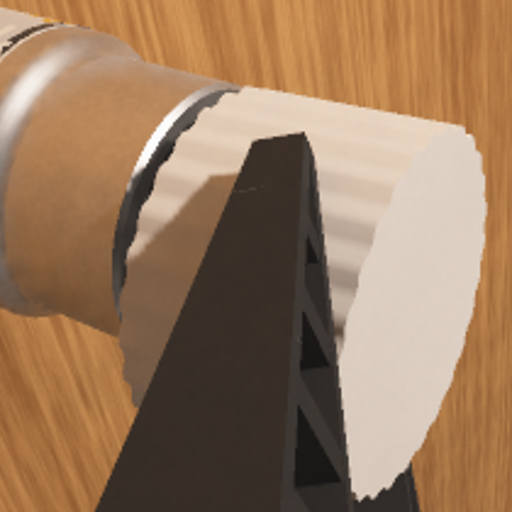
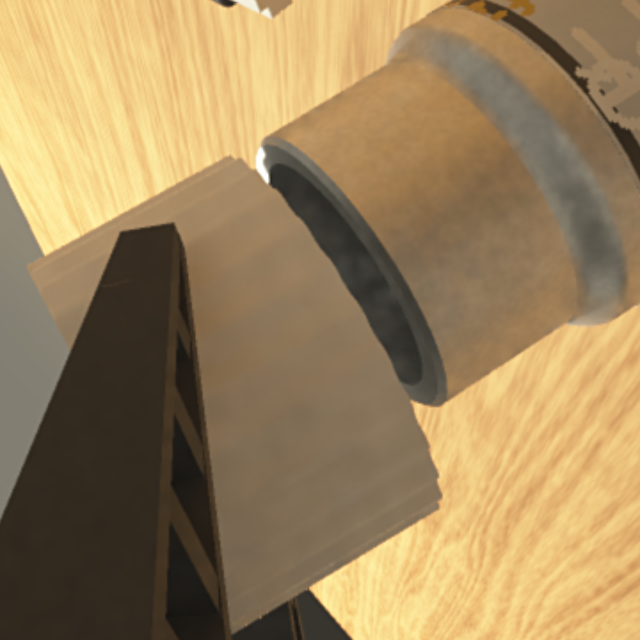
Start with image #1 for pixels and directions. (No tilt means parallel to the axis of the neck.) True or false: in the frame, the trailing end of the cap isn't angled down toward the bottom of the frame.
True
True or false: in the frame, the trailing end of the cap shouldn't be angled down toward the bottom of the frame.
False
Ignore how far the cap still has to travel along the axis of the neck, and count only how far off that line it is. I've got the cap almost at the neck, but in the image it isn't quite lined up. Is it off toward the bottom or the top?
bottom
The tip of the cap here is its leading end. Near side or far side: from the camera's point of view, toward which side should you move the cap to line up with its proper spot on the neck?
Far side
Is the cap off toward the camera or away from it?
toward
